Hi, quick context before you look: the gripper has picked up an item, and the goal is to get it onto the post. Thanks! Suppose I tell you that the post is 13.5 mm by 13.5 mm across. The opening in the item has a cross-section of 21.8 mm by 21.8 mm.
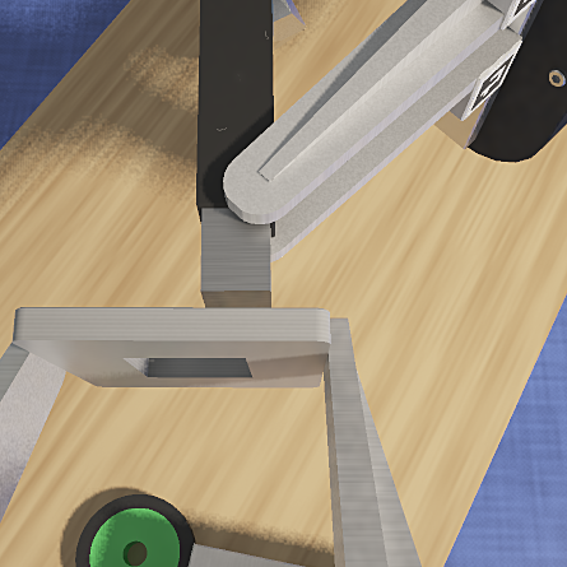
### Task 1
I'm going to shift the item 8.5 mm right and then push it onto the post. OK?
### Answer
Not yet. Swing the item's back end 4 degrees to the near side, pivoting on its leading end. Then make that move, and push it straight on.
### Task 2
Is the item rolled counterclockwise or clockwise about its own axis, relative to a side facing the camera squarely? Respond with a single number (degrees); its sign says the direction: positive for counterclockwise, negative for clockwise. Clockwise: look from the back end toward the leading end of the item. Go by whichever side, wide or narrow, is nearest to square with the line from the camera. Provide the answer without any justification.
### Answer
9
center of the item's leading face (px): (193, 340)
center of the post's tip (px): (237, 302)
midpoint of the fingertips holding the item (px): (194, 335)
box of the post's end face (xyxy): [200, 290, 271, 313]
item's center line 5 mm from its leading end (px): (192, 366)
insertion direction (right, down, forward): [-0.02, -0.96, 0.29]
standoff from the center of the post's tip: 8.7 mm
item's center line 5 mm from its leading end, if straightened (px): (193, 365)
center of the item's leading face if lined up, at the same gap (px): (237, 343)
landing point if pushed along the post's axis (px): (194, 298)
